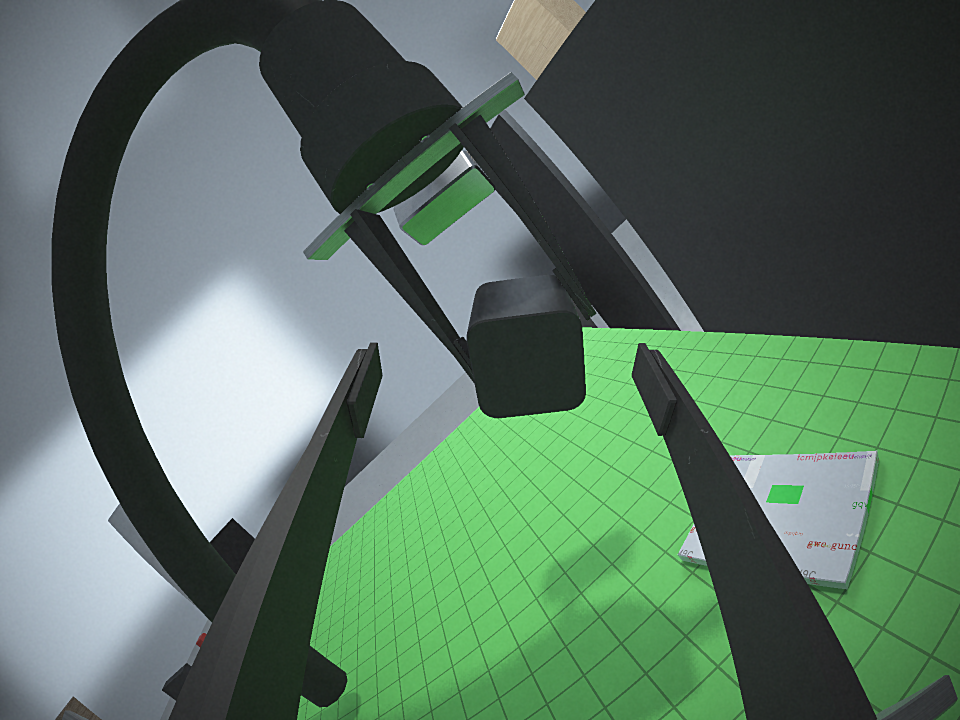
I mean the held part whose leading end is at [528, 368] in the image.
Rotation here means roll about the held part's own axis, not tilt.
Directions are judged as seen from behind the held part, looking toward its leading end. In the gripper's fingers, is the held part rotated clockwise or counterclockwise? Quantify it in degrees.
30 degrees counterclockwise
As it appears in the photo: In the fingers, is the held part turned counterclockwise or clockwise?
clockwise
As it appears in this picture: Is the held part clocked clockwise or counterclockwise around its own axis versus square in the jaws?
clockwise
